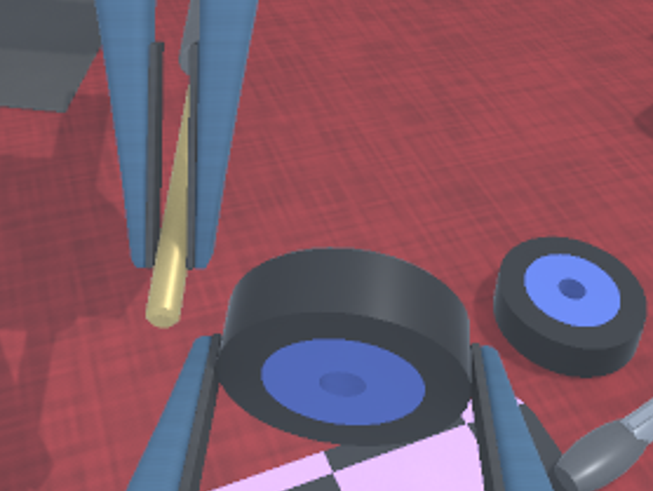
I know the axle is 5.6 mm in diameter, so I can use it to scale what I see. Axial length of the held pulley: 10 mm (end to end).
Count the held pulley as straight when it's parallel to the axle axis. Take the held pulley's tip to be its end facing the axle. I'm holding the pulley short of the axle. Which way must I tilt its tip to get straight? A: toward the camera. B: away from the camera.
A
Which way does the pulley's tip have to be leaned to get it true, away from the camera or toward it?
Toward
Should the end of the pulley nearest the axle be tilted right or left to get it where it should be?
left
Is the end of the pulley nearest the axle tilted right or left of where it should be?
right
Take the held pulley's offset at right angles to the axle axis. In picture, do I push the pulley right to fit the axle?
No
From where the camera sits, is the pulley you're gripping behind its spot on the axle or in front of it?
In front
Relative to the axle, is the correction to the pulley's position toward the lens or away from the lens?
Away from the lens
